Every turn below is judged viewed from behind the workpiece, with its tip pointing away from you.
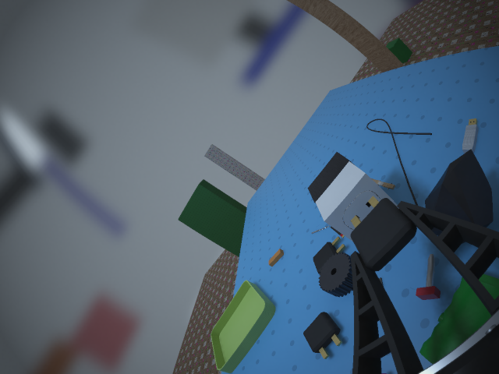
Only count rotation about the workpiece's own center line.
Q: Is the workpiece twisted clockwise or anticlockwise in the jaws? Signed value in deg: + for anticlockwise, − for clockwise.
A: 0
